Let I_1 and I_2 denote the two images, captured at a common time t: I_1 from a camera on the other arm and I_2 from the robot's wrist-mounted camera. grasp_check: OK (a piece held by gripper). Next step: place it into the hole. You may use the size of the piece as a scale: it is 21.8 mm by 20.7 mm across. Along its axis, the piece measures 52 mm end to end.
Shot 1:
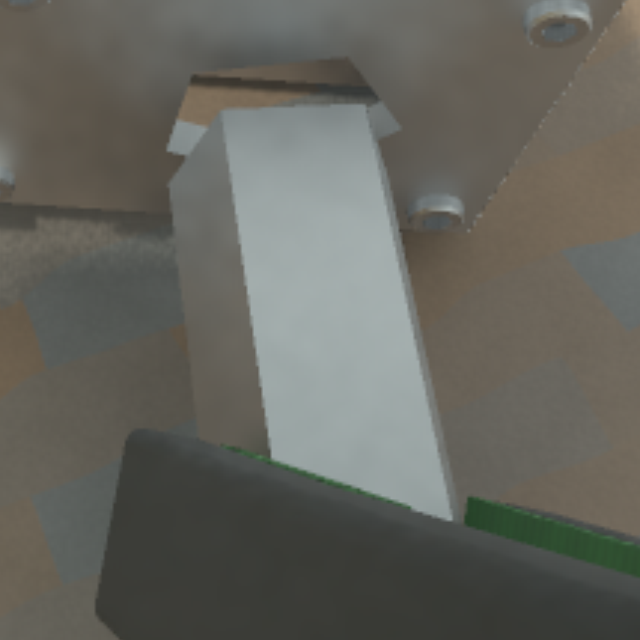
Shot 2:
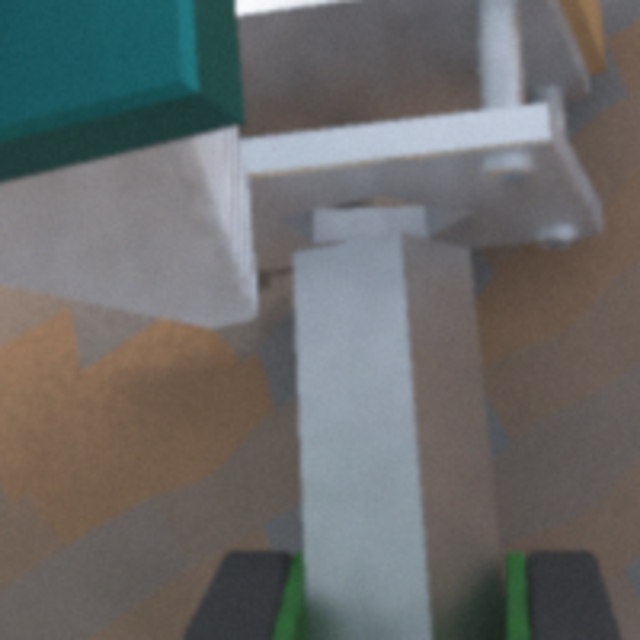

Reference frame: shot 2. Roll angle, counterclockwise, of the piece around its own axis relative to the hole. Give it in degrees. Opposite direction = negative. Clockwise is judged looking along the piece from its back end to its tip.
-11
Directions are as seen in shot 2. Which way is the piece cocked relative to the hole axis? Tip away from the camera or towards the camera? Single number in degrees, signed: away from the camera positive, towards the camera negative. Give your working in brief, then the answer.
If it were straight, the piece would be seen about 78° from end-on
It's seen about 75° from end-on
Its back end leans 78 - 75 = 3° towards the camera, so its tip points away from the camera
Final answer: 3
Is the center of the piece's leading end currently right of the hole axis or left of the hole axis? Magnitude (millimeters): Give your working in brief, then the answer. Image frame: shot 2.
Tip at [375, 259], hole at [374, 222]
Gap along the axis ≈ 4.5 mm
Pushed straight in, it lands at [374, 222]
Its miss has a component of 0.3 px right
Scale that way ≈ 8.18 px/mm
Offset = 0.3 / 8.18 = 0.0 mm
Final answer: 0.0 mm
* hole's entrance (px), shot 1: [278, 120]
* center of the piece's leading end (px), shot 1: [281, 160]
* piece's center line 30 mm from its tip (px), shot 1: [330, 447]
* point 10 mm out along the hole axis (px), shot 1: [286, 208]
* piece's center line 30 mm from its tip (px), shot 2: [394, 530]
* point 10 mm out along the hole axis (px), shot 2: [376, 306]
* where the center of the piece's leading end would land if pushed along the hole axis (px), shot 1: [278, 121]
